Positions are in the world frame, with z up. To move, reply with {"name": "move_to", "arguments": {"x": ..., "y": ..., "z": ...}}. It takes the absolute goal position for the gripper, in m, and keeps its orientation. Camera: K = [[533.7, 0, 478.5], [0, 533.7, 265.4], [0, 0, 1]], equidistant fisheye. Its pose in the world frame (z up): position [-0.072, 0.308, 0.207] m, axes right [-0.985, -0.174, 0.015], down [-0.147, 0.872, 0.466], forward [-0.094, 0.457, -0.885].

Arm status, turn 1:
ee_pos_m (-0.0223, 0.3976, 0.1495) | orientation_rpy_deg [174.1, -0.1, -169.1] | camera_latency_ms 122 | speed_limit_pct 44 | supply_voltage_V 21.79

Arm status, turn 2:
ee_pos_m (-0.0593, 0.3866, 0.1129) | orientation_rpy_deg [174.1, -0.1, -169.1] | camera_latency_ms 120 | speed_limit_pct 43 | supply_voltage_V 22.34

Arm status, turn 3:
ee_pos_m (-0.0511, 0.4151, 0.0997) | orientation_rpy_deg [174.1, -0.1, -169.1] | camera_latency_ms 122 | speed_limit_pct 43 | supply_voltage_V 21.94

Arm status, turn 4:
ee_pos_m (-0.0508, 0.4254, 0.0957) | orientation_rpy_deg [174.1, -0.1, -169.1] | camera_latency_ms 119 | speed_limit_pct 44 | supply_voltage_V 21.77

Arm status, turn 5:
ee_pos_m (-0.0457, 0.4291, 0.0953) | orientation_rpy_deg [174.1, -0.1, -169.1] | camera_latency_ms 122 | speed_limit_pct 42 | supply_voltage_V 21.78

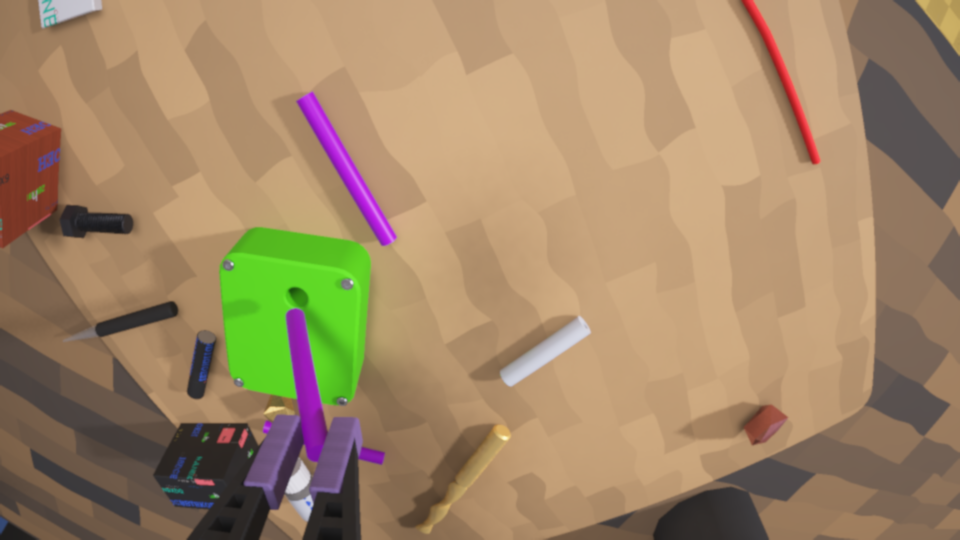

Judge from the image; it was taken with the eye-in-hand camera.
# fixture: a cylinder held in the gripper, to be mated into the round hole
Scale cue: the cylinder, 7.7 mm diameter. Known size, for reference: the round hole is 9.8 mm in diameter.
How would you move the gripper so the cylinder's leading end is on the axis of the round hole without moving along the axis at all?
{"name": "move_to", "arguments": {"x": -0.0426, "y": 0.4295, "z": 0.0953}}

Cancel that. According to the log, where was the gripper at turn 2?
(-0.0593, 0.3866, 0.1129)
